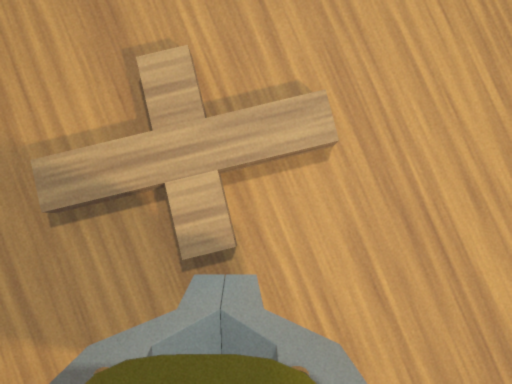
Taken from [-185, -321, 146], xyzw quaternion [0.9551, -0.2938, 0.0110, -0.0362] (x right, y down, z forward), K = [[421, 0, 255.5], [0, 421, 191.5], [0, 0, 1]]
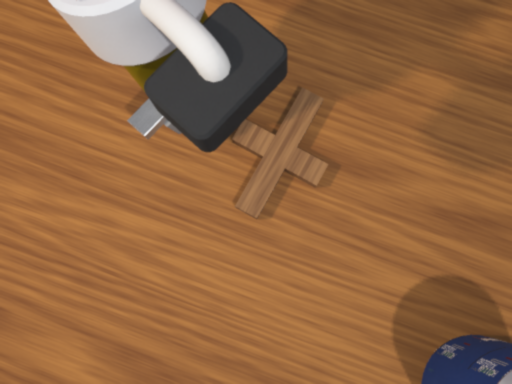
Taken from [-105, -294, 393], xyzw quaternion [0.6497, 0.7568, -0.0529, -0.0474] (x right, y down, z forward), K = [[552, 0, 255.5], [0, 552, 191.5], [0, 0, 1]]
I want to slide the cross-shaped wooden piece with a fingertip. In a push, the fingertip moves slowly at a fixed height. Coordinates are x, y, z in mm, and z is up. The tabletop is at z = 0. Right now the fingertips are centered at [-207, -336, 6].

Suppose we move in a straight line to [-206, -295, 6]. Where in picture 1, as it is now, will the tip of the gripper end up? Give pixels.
[158, 196]

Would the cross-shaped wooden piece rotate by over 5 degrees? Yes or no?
Yes
